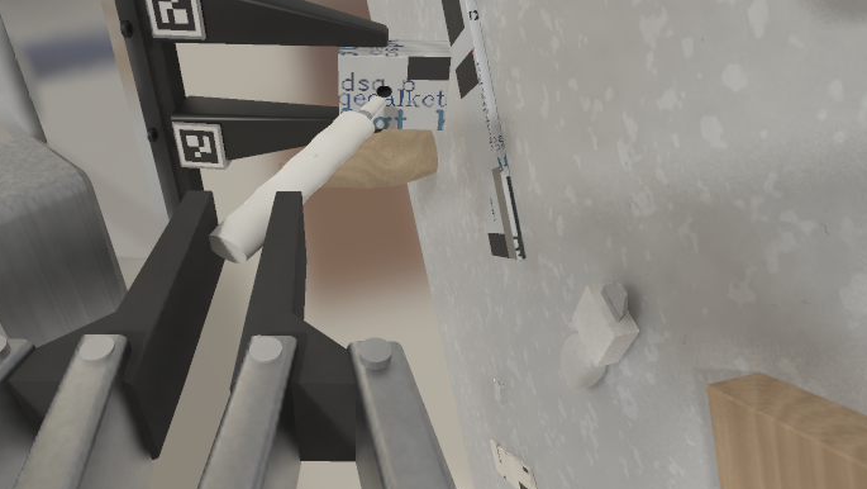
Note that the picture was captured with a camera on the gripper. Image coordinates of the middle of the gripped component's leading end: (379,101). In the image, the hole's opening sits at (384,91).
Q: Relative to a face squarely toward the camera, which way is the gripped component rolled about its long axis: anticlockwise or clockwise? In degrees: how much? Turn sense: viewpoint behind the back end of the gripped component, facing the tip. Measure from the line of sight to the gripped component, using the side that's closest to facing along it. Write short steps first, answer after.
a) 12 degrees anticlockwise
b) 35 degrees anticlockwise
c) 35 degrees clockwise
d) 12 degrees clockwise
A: Across its tip, its midline runs from (373,99) to (386,103)
Square to the camera, that would run from (374,95) to (384,106)
So it's rolled about 35° anticlockwise
Answer: b
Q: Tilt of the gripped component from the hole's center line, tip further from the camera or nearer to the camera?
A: Nearer
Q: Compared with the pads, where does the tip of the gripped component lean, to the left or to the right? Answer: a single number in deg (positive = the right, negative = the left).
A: 27
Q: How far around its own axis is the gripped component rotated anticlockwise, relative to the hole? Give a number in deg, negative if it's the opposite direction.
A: -6
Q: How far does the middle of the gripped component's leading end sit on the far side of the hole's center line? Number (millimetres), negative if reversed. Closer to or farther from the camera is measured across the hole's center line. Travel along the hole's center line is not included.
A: -0.5
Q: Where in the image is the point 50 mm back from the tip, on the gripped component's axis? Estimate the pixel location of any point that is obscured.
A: (284,193)
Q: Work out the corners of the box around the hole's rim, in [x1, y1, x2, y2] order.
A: [376, 86, 391, 96]
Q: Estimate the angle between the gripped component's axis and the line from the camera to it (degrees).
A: 36 degrees
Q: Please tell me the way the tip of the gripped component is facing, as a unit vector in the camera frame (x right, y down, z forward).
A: [0.47, -0.59, 0.66]
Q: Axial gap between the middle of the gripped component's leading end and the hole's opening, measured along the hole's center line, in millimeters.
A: 8.9 mm
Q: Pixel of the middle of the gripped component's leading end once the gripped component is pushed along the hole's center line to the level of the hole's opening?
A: (380,89)
